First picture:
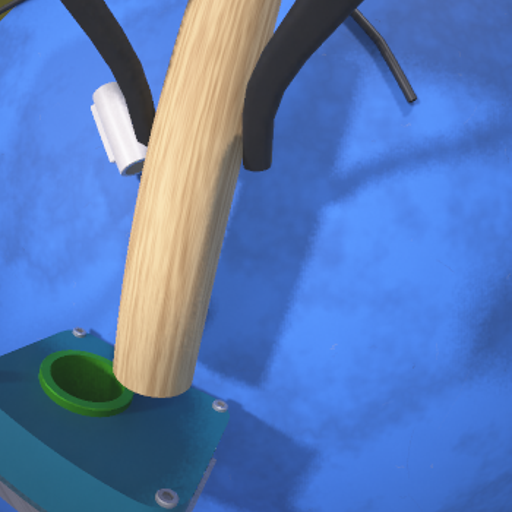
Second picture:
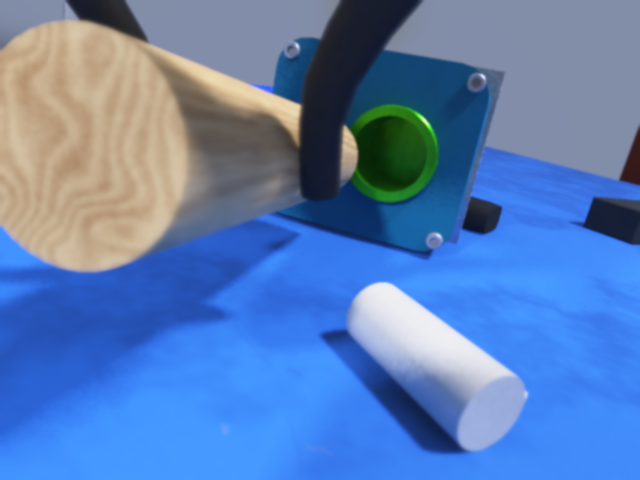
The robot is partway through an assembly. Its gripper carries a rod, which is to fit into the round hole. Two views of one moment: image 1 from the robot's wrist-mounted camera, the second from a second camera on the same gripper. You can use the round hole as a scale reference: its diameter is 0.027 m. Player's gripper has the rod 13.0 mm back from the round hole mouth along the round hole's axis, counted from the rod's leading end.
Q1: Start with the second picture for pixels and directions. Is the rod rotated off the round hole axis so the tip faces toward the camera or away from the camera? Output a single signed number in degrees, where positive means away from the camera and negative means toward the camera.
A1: 8
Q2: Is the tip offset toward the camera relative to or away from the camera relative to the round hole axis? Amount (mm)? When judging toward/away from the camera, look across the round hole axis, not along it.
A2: 20.4 mm away
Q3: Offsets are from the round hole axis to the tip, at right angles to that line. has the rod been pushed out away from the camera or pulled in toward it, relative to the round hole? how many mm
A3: pushed out away from the camera, 20.4 mm
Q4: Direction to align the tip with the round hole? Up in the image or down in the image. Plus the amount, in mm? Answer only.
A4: 5.7 mm down
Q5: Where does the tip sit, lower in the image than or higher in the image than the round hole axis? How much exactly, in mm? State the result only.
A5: 5.7 mm higher
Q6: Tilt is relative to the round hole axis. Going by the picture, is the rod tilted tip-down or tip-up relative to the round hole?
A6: tip-down
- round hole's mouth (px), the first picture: (87, 377)
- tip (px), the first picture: (153, 372)
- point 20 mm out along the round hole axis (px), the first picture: (98, 329)
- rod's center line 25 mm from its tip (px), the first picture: (163, 305)
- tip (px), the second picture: (319, 155)
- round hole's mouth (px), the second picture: (388, 154)
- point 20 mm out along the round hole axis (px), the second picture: (375, 159)
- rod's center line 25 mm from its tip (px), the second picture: (301, 155)
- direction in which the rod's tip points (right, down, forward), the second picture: [0.21, -0.16, 0.96]
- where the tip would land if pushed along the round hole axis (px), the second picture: (331, 153)
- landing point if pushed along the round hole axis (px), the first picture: (143, 401)
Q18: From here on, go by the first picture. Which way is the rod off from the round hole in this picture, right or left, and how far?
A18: Right, 20.7 mm
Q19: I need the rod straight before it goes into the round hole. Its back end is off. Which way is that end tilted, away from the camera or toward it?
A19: Toward the camera.
